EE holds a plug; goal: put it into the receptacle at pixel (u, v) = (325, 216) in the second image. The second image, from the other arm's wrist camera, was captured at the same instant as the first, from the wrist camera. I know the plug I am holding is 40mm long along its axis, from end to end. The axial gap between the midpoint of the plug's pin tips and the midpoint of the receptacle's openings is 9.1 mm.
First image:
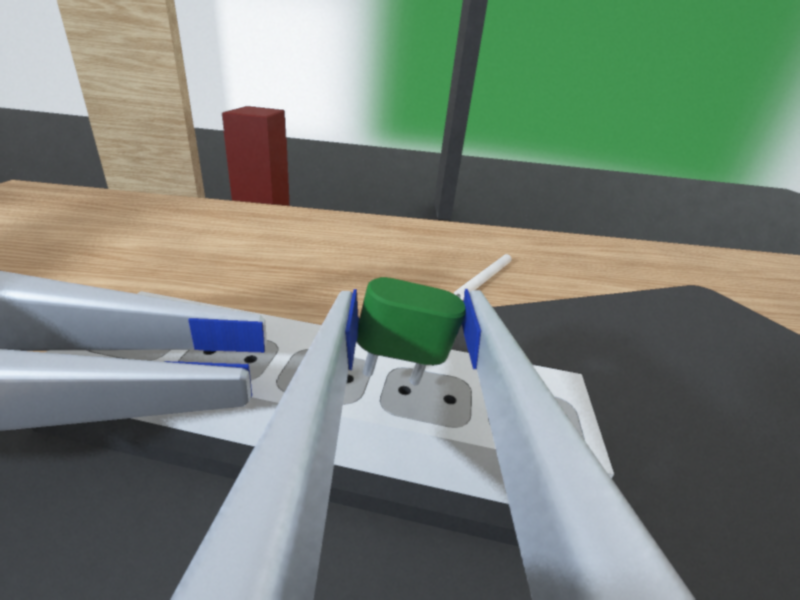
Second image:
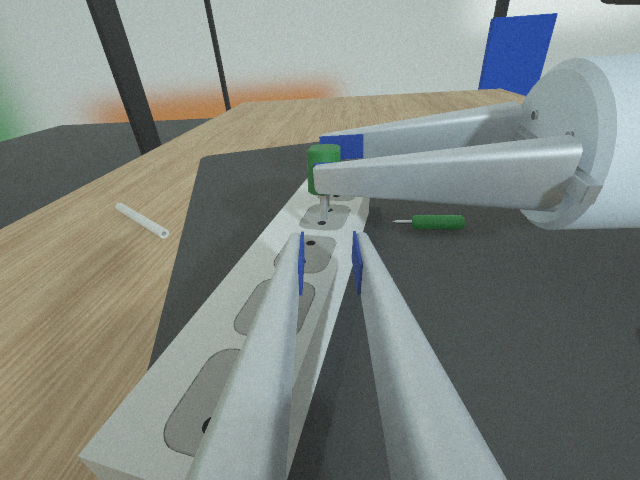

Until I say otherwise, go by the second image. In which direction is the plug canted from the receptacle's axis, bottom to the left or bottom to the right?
left

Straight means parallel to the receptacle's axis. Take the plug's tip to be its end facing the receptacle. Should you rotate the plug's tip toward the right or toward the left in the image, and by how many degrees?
Toward the right, 2°

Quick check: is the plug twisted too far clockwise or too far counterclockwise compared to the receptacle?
counterclockwise

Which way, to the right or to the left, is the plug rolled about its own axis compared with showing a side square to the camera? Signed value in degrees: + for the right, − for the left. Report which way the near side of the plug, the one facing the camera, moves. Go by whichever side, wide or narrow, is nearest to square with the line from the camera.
-4

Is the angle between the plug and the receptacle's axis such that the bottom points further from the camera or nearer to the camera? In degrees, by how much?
9° nearer

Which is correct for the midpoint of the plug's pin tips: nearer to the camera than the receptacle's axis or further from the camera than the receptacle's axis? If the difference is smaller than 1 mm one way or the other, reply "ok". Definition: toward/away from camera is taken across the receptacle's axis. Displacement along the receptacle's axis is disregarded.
nearer

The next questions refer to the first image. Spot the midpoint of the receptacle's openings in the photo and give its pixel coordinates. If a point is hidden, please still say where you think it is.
(427, 394)

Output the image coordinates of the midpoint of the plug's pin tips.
(391, 377)

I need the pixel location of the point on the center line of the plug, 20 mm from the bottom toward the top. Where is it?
(403, 339)

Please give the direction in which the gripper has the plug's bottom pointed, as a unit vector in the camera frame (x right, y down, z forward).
[-0.25, 0.82, 0.52]

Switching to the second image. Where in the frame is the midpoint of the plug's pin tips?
(325, 214)

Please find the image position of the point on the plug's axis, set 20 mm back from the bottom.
(324, 182)

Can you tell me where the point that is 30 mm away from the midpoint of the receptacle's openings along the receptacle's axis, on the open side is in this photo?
(323, 173)

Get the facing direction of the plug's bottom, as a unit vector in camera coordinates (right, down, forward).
[0.02, 0.92, 0.39]

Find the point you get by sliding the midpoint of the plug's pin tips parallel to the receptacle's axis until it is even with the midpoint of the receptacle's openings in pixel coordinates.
(326, 227)

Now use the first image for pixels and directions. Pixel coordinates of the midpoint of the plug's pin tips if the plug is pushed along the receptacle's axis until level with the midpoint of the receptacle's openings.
(389, 394)

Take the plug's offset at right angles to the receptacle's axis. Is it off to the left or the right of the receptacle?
left

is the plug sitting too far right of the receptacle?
no

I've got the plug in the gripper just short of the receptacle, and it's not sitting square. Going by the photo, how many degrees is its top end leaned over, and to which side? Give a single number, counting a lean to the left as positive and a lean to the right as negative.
-9°

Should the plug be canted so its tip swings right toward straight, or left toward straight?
Right
